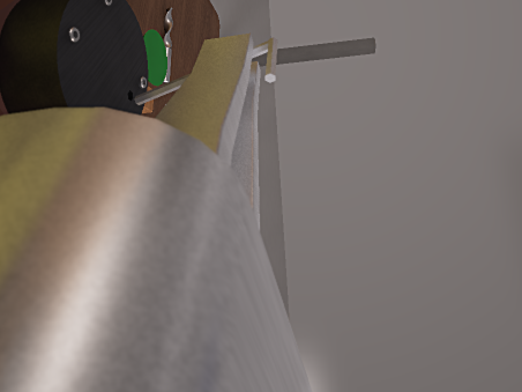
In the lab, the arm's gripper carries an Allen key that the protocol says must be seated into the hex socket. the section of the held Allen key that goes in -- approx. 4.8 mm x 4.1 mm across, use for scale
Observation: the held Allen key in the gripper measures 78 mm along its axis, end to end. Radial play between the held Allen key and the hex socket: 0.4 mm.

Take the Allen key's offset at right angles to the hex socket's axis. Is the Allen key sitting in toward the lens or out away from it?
in
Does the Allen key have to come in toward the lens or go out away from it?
out
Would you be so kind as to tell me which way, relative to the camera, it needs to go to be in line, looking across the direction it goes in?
Away from the camera
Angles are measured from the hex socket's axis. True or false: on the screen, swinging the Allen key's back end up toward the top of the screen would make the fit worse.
True
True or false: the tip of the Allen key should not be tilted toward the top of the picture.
False
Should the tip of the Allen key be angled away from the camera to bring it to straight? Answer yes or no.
no
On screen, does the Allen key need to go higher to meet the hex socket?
Yes
